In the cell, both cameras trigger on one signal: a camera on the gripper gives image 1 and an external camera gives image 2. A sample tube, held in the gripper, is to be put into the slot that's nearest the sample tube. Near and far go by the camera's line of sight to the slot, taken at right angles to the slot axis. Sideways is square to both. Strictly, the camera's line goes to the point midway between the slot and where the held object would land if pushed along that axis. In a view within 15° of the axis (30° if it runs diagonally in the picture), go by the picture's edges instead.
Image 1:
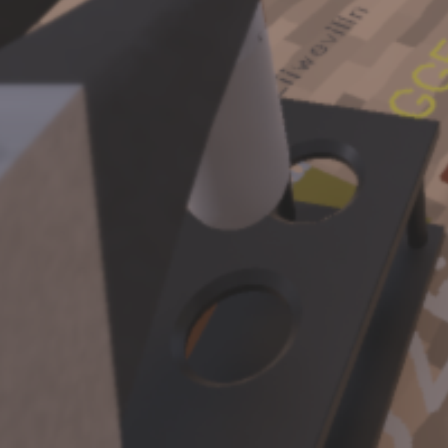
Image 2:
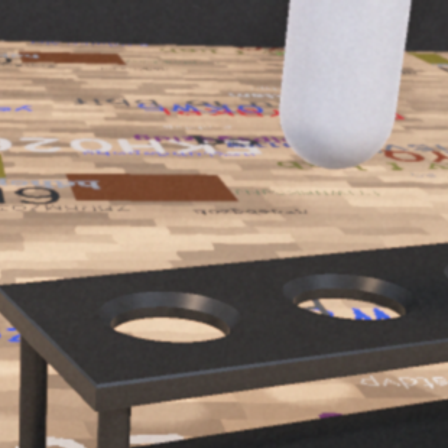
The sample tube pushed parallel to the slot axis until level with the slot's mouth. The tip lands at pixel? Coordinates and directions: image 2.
(317, 296)

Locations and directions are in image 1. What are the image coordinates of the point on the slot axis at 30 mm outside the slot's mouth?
(217, 207)

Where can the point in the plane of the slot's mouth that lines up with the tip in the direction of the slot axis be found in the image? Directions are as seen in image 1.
(257, 296)

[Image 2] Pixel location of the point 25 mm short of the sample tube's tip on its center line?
(348, 13)

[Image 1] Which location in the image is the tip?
(243, 209)

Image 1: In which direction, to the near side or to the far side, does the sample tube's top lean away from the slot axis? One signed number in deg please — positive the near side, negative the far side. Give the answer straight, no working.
-1

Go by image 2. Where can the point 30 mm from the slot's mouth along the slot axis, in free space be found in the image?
(369, 124)

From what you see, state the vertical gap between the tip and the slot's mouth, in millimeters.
23 mm

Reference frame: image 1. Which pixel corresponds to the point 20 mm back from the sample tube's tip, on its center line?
(226, 125)

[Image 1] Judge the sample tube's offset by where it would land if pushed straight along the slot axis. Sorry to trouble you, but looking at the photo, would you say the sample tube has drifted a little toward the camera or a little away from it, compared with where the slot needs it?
away

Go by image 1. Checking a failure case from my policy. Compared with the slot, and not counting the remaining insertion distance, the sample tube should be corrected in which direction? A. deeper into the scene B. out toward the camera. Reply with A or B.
B

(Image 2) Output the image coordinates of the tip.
(330, 166)

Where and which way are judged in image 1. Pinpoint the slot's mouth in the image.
(237, 323)

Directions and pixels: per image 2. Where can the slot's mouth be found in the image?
(350, 295)

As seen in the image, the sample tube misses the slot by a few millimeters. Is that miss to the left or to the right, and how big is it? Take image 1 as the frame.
To the right, 4 mm

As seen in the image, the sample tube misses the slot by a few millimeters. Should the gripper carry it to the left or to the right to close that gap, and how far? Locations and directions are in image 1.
To the left, 4 mm

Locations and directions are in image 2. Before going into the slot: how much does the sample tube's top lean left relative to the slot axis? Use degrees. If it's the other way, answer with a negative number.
-1
